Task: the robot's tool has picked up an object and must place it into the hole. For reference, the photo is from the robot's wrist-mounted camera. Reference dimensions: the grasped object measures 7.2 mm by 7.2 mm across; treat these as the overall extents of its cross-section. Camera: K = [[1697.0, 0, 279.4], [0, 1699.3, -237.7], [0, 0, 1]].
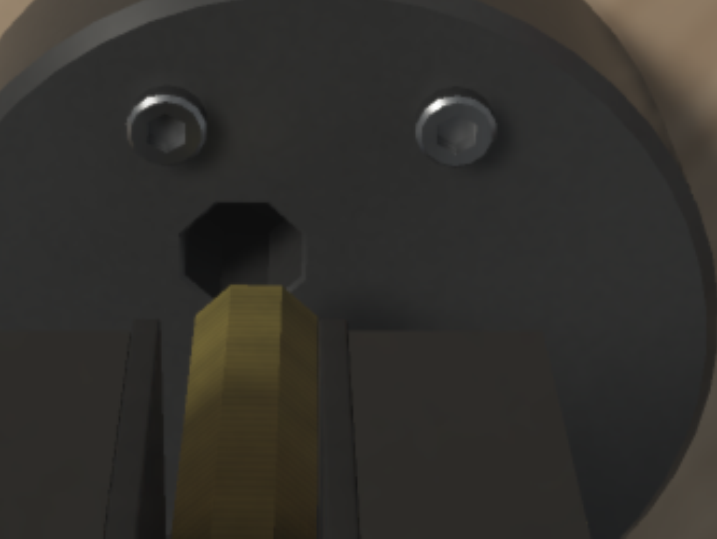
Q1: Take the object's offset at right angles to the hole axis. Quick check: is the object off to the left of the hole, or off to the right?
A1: It's off to the right.

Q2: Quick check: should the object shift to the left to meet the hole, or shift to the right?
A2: It should shift to the left.

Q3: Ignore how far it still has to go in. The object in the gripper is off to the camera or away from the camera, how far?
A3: Away from the camera, 0.6 mm.

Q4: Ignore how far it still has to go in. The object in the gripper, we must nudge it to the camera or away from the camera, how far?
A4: To the camera, 0.6 mm.
